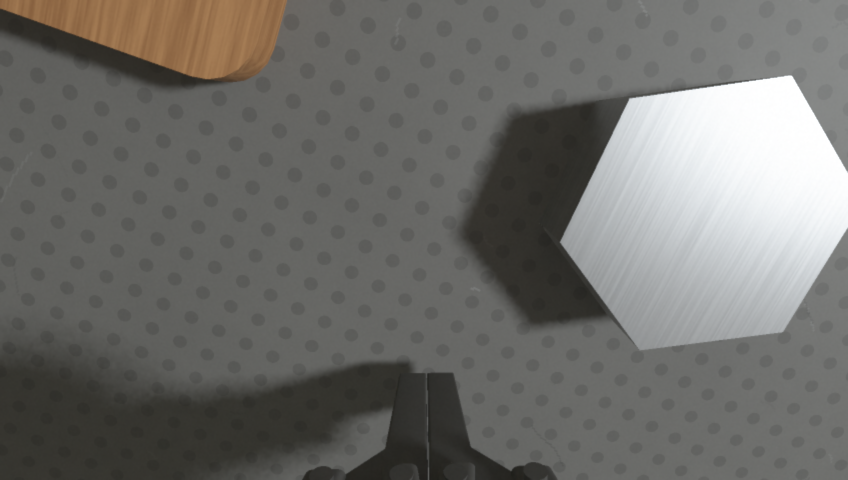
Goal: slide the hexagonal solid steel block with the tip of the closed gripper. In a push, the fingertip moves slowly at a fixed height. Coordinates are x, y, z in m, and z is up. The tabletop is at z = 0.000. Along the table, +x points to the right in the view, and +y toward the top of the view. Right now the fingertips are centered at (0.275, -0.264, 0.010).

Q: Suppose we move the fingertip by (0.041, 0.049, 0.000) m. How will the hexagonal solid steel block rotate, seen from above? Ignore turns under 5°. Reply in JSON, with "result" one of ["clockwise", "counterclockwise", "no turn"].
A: {"result": "clockwise"}
